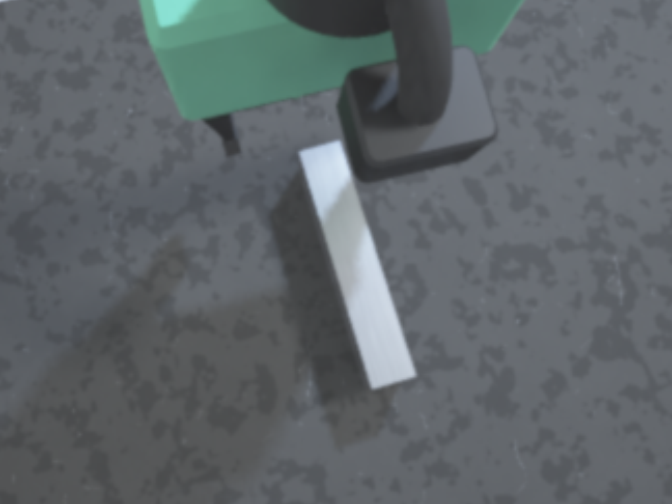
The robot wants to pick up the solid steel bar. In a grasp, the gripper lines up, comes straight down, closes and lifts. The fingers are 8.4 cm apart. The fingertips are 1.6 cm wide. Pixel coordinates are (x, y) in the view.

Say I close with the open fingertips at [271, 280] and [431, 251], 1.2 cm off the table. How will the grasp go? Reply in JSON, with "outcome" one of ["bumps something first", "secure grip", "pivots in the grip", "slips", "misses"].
{"outcome": "secure grip"}
